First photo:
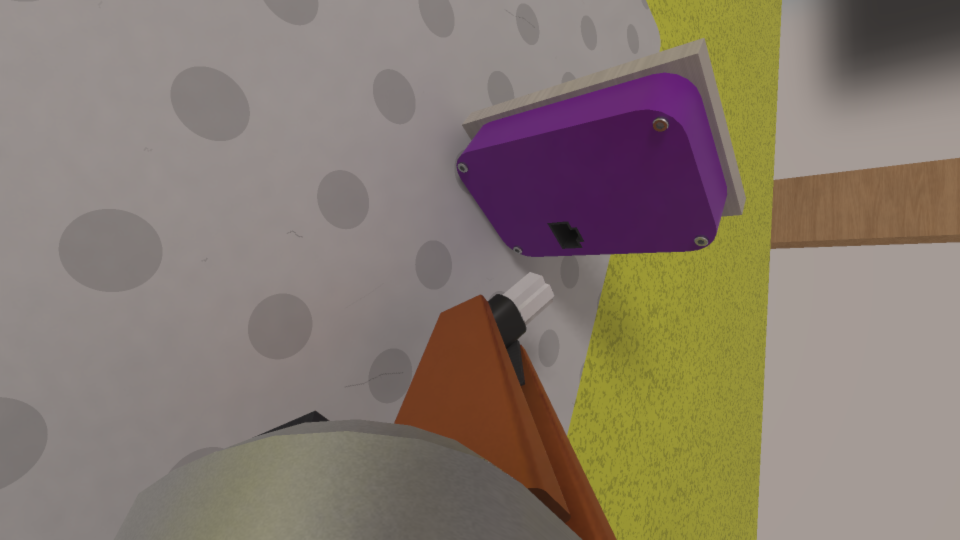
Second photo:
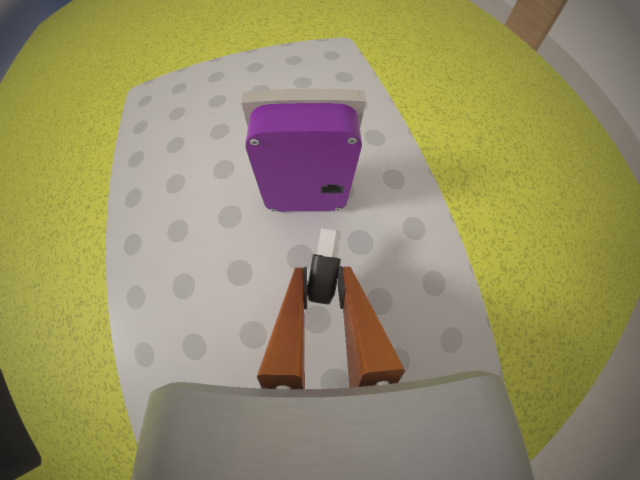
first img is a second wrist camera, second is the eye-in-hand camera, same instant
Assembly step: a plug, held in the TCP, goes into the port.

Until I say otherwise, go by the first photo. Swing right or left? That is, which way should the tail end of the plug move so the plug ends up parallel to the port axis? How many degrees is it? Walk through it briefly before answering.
Tip at [542, 286]
20 mm back along its center line: [501, 321]
If it were straight, that would be at [519, 332]
The difference has a component of 21.0 px left
At about 3.0 px/mm, that's 21.0 / 3.0 = 7.0 mm
Its tail end leans asin(7.0 / 20) = 20° that way, so its tip points right
Answer: 20° right
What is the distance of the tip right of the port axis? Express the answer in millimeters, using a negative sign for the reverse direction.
0.7
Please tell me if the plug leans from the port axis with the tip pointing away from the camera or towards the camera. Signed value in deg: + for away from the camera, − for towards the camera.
-5
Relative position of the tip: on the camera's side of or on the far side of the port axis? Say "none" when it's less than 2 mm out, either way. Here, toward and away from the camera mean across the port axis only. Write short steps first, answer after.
The first photo: tip at [542, 286], port at [565, 235]
The second photo: tip at [331, 230], port at [332, 189]
Let g be the gap along the axis, d the offset away from the first photo's camera, and s the offset to the right in the first photo
s ≈ 0.7 mm
In the first photo it looks 19.5 mm out along the axis: 0.78 g + 0.62 d = 19.5
In the second photo it looks -1.6 mm across the axis (right is positive): 0.68 d + 0.74 s = -1.6
Solving: g = 27.5 mm, d = -3.1 mm
Answer: Camera's side
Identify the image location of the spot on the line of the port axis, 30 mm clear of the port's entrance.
[535, 294]
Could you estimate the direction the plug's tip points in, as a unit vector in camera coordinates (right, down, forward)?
[0.73, -0.58, 0.36]
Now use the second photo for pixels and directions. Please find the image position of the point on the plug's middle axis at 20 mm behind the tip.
[325, 264]
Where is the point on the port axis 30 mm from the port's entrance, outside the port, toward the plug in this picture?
[334, 235]
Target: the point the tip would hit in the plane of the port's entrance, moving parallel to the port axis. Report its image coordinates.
[329, 187]
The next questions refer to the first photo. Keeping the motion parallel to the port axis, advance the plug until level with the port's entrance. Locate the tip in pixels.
[569, 231]
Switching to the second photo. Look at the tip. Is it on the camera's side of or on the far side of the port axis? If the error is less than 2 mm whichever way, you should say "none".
Camera's side
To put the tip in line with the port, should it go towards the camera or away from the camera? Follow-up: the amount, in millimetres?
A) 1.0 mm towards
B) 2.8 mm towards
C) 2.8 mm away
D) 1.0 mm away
C
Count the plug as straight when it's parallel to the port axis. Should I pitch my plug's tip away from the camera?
Yes.
